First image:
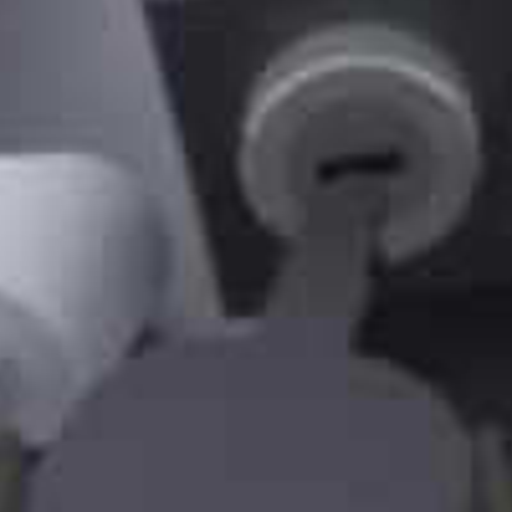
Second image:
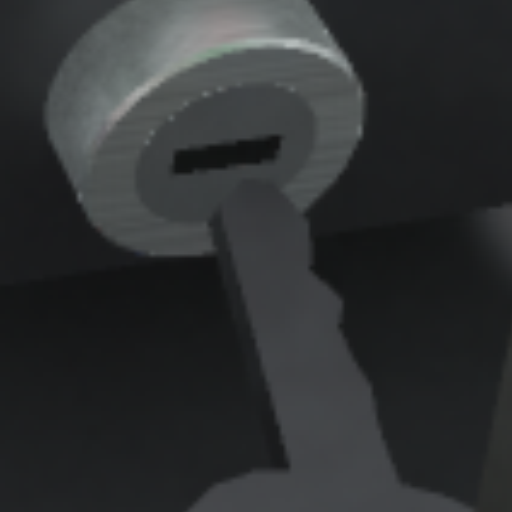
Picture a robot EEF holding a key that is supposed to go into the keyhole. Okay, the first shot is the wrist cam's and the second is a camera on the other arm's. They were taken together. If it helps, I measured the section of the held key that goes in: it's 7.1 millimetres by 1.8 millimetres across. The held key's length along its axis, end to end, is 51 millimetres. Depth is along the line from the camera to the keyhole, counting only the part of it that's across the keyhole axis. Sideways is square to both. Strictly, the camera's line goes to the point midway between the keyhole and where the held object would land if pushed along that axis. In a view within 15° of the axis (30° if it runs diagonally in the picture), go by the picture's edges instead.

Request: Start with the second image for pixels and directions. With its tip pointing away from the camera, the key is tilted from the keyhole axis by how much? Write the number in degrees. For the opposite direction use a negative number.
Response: 6

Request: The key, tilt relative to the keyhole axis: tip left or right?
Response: Right

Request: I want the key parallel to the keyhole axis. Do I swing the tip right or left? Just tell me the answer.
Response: Left

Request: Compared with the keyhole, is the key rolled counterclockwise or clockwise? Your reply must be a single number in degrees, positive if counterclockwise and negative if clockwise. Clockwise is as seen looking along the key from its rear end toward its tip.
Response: -12

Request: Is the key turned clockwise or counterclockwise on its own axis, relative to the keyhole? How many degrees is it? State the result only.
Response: 12 degrees clockwise
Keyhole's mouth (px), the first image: (360, 166)
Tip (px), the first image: (363, 183)
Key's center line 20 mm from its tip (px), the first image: (313, 323)
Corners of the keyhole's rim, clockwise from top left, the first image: (313, 161), (402, 147), (407, 172), (319, 186)
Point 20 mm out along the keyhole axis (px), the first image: (364, 296)
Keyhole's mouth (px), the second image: (225, 155)
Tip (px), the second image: (254, 189)
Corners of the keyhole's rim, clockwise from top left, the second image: (175, 149), (282, 133), (275, 160), (169, 176)
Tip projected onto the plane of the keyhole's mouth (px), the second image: (231, 148)
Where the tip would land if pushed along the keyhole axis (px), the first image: (362, 160)
